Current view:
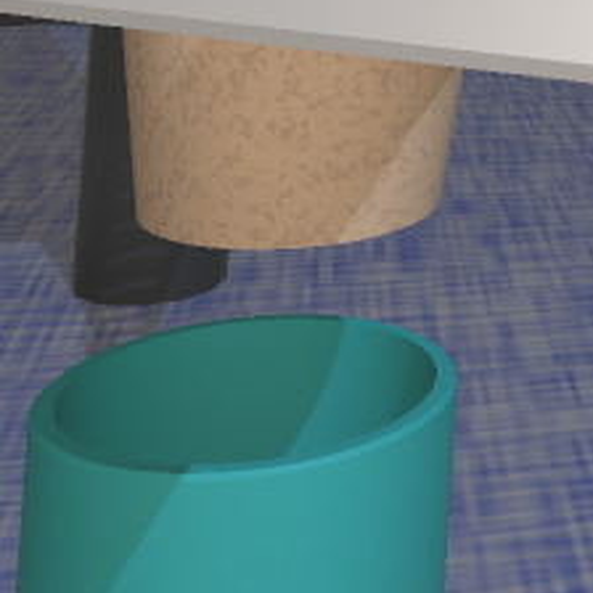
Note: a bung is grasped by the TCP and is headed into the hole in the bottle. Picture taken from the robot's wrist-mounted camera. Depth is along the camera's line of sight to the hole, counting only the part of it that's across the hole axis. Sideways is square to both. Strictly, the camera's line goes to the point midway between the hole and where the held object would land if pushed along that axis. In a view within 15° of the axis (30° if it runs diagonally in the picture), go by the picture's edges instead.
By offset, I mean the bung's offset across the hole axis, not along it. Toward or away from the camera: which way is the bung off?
Toward the camera

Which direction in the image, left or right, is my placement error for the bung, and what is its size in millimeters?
Right, 1.9 mm

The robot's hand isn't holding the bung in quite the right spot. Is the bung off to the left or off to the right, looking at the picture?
It's off to the right.

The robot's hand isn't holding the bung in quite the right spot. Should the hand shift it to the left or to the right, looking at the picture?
It should shift it to the left.
